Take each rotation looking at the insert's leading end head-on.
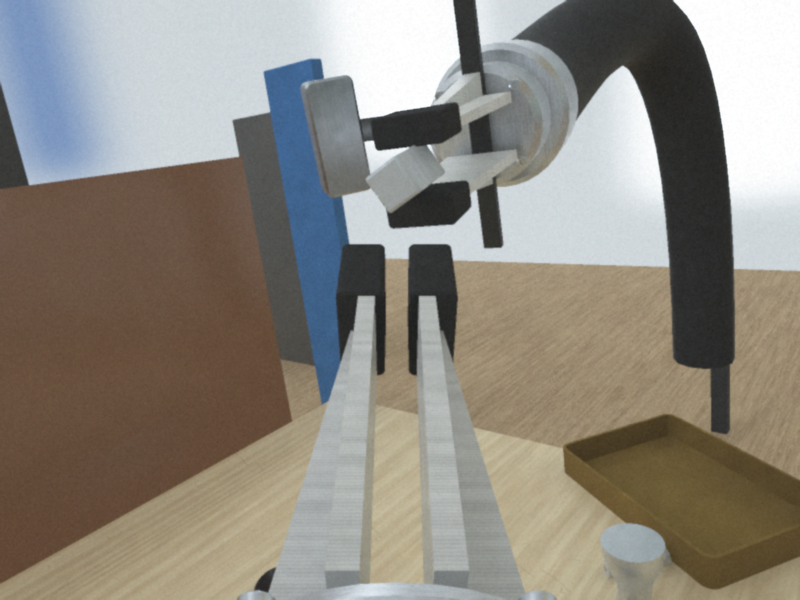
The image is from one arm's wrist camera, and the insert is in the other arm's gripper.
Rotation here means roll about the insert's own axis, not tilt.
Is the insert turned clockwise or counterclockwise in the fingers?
Counterclockwise
